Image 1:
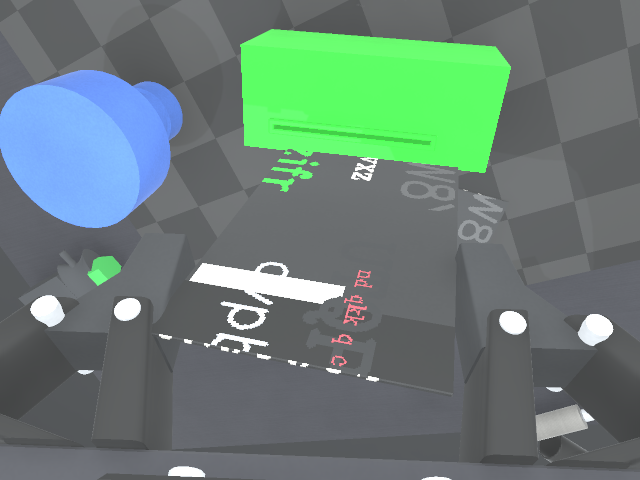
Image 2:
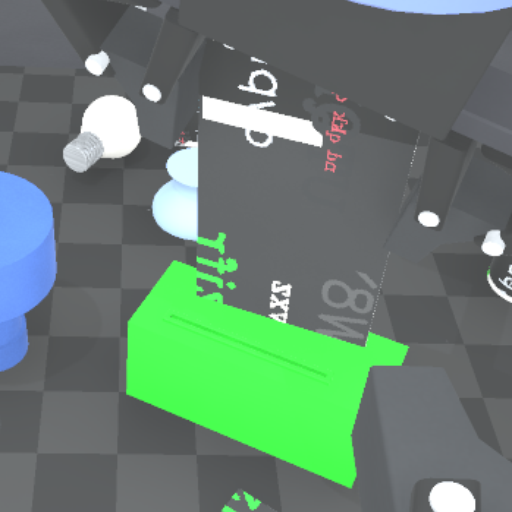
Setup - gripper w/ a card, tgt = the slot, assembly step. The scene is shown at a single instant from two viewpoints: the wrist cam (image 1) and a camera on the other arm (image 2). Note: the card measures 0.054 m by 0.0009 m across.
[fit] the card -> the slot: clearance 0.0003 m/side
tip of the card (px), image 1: (370, 158)
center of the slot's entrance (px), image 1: (350, 135)
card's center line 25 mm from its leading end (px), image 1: (355, 195)
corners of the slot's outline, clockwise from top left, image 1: (275, 125), (428, 141), (427, 145), (275, 129)
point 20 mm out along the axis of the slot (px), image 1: (341, 155)
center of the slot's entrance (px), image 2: (246, 344)
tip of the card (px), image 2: (278, 320)
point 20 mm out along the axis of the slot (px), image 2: (255, 300)
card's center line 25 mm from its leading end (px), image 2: (286, 259)
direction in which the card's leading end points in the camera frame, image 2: [0.01, 0.64, 0.77]
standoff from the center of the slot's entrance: 17 mm
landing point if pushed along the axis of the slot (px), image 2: (270, 356)
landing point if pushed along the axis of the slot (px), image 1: (374, 141)
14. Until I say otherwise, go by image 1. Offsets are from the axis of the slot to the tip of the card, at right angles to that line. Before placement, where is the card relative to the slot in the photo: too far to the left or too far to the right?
It's too far to the right.
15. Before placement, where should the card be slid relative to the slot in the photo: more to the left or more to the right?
It should be slid more to the left.
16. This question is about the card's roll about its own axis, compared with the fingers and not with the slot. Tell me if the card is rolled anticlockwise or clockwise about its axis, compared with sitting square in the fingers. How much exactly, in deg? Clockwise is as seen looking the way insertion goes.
0.4° anticlockwise
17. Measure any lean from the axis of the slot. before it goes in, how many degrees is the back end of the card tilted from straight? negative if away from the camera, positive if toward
-3.3°
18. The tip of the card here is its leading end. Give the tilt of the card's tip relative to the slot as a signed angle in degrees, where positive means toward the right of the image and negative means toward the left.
+2.6°
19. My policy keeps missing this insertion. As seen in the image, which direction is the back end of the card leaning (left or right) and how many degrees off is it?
Left, 2.6 degrees
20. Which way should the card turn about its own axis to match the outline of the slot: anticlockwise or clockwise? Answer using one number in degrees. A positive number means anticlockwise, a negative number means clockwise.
-1.6
